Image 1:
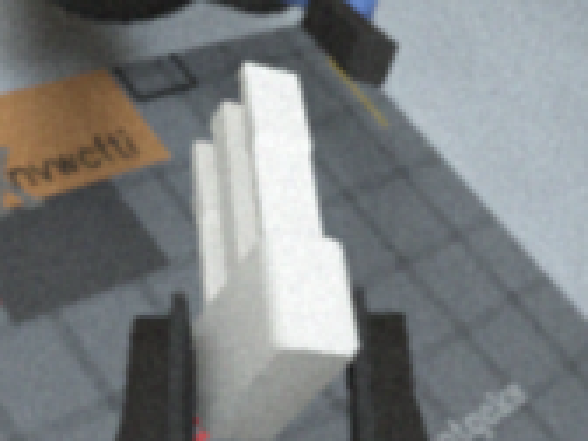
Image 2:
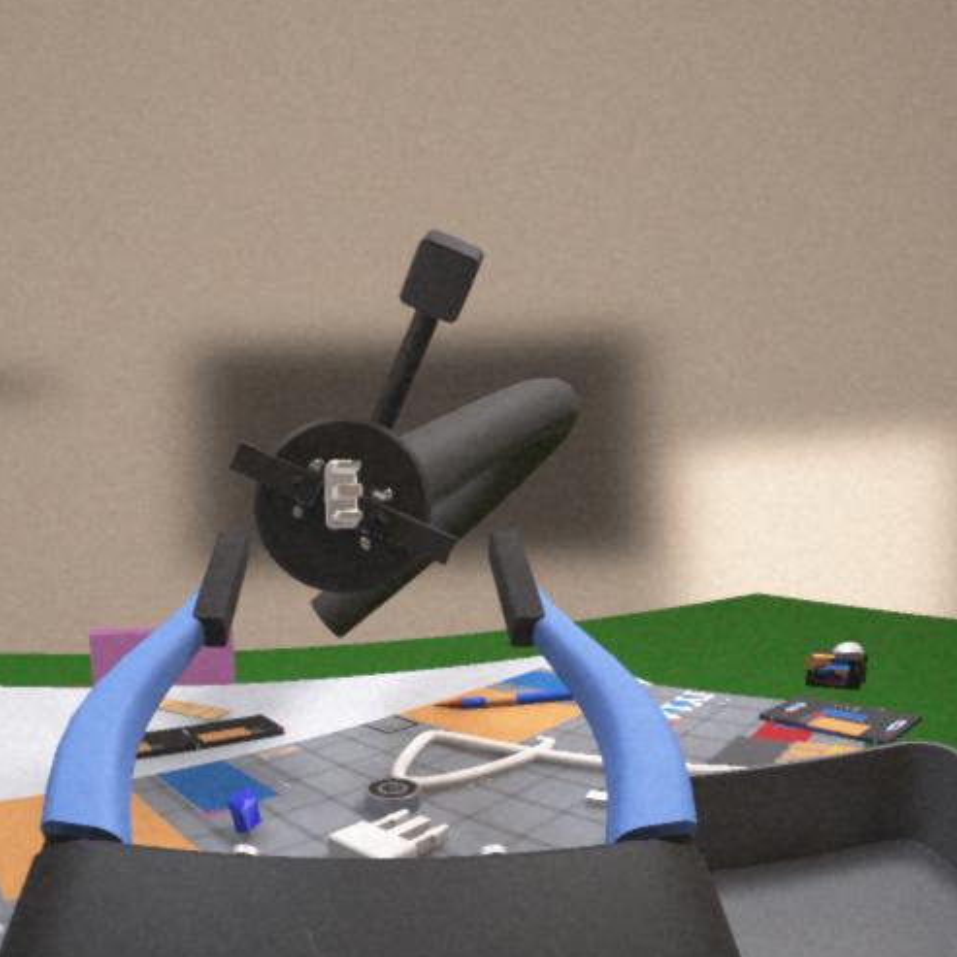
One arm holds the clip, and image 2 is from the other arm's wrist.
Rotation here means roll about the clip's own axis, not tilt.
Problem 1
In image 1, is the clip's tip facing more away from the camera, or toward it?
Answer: Away

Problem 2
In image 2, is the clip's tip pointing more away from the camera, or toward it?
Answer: Toward

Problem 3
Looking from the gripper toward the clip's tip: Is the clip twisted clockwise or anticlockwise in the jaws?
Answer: Clockwise
